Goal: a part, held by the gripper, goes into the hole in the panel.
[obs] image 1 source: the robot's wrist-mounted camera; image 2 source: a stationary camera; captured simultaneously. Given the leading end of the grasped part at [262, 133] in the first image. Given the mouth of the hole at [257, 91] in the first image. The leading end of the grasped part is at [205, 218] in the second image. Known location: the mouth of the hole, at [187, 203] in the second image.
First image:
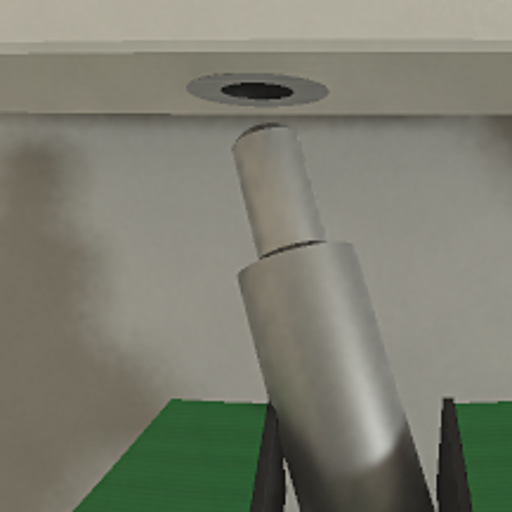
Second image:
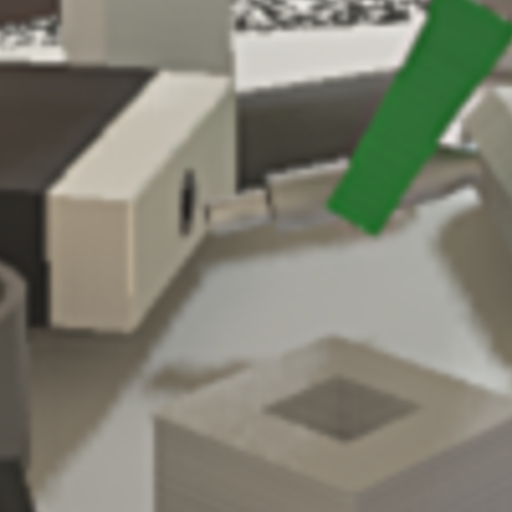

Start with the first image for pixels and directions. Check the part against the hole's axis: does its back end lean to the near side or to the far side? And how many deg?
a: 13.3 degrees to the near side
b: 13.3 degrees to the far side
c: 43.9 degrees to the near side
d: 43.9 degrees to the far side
a
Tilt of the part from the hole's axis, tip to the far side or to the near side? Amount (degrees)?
13.3 degrees to the far side
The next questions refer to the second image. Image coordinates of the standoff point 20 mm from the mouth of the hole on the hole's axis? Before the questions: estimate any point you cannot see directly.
[309, 213]
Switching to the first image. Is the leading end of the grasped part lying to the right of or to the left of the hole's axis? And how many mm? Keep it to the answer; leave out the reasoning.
1 mm right
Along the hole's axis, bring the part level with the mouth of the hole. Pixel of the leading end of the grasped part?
[263, 97]
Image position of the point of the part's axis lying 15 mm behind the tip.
[310, 313]
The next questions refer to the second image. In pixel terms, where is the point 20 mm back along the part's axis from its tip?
[327, 193]
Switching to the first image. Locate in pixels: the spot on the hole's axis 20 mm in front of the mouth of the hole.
[253, 349]
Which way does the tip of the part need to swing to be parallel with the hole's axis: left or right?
right
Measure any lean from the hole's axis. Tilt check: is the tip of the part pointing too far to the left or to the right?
left
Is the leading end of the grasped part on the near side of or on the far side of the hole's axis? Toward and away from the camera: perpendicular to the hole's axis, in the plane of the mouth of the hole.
far side
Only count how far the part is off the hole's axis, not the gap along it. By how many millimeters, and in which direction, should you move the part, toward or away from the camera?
2 mm toward the camera
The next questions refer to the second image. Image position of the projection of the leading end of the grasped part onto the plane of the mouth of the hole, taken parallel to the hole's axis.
[187, 217]
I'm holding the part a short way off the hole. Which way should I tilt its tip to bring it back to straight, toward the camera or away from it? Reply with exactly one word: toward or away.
away
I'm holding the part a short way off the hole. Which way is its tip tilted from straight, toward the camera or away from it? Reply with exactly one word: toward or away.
toward
